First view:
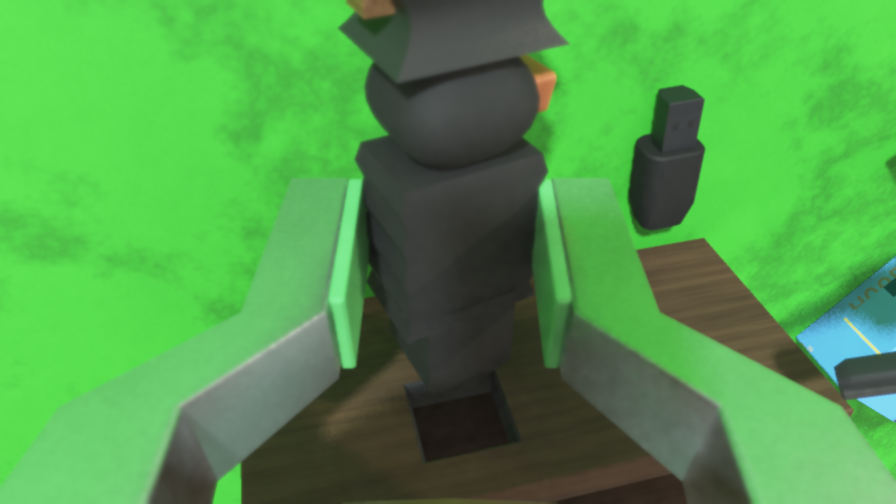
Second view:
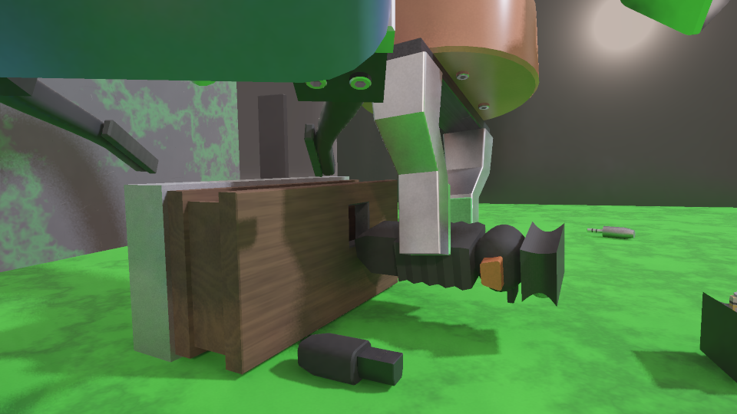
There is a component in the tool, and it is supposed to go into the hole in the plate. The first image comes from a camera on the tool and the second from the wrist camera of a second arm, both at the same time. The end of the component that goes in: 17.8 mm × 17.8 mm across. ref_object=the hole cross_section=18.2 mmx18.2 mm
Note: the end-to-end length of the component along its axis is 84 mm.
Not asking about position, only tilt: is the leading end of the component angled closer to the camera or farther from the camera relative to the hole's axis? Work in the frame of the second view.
farther

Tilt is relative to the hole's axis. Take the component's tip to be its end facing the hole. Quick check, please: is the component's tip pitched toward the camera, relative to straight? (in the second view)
No

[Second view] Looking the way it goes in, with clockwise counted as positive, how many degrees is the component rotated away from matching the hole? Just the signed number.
-15

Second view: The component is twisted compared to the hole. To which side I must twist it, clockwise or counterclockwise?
Clockwise

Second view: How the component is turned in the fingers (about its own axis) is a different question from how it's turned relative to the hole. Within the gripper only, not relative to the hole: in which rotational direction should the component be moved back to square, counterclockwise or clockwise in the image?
Clockwise

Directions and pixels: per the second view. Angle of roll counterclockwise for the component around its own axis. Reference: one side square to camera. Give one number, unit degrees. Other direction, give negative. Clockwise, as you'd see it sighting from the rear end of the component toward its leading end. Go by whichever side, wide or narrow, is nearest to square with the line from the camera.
27

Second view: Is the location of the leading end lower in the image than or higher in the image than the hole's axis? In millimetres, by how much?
lower, 9.4 mm

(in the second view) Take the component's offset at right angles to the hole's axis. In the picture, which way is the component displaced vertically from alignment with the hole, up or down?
Down

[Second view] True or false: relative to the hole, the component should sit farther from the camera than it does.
False

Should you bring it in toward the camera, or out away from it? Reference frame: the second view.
In toward the camera
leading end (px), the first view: [448, 374]
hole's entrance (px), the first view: [460, 411]
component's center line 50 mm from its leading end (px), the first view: [450, 172]
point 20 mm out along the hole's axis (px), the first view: [459, 342]
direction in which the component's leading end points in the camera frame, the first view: [-0.01, 0.78, 0.63]
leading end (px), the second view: [360, 244]
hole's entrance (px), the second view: [359, 224]
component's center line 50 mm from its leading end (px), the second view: [467, 254]
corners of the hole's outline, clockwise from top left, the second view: [349, 206], [368, 202], [369, 240], [349, 246]
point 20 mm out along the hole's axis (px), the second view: [399, 226]
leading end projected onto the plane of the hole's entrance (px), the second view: [360, 244]
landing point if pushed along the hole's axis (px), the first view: [448, 375]

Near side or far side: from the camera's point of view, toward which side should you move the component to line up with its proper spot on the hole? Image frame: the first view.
Near side

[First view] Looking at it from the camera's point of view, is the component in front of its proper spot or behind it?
behind

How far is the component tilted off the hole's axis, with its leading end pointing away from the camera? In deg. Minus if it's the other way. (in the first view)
0
